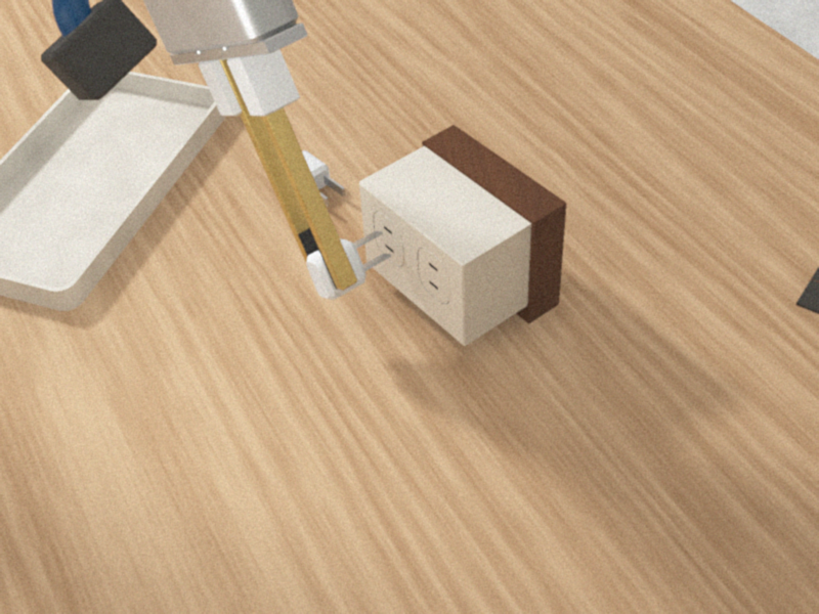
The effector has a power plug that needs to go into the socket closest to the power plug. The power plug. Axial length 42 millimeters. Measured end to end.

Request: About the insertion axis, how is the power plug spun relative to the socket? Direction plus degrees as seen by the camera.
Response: CCW 30°

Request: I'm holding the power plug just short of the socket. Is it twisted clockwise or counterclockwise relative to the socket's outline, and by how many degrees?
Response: Counterclockwise, 30 degrees.
